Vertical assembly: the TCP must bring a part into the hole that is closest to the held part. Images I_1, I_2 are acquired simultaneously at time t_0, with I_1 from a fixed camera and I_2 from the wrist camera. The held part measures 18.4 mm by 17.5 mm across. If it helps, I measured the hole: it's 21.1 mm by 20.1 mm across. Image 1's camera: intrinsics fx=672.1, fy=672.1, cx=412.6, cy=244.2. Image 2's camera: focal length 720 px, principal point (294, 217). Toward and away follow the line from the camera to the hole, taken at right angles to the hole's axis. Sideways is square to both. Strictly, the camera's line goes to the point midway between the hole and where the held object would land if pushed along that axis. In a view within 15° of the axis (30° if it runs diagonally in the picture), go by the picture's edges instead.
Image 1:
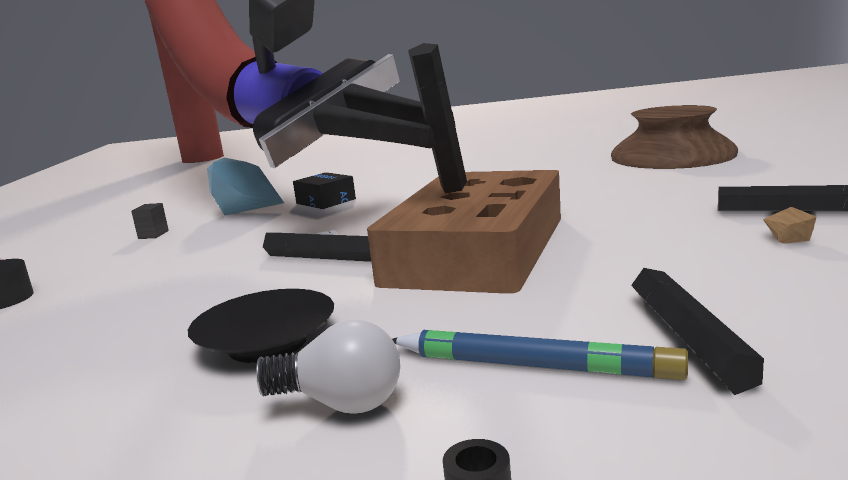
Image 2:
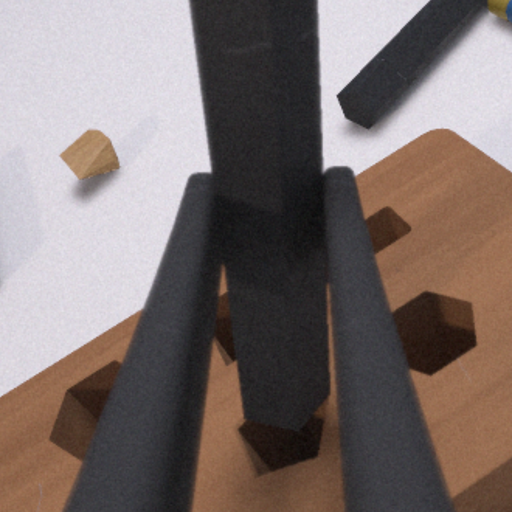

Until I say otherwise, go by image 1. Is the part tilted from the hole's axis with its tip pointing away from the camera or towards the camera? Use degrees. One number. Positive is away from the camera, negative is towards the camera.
19.0
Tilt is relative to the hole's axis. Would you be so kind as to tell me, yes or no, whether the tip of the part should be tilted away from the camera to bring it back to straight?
No
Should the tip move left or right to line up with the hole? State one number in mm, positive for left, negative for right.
-1.1
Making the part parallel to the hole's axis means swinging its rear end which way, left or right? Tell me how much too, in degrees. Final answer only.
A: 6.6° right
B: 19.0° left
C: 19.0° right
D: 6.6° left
A
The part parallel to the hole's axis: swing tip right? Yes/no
no
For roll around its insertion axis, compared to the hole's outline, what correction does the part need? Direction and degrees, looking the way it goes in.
Counterclockwise 22.8°
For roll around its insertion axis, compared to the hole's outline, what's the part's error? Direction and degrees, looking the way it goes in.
Clockwise 22.8°
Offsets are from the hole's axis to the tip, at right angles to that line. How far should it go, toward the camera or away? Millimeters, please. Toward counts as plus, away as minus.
-3.6 mm
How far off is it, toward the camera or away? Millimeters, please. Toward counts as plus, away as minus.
+3.6 mm
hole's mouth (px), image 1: (456, 195)
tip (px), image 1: (453, 185)
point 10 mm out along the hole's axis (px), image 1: (455, 181)
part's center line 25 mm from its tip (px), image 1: (446, 154)
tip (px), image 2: (283, 395)
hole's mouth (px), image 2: (282, 426)
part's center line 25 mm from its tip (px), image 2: (275, 302)
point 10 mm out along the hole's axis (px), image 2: (263, 400)
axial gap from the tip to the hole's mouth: 7.8 mm
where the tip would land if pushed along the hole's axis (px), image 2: (297, 416)
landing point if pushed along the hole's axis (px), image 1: (454, 196)
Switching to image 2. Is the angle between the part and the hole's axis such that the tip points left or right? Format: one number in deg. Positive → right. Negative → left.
-19.9
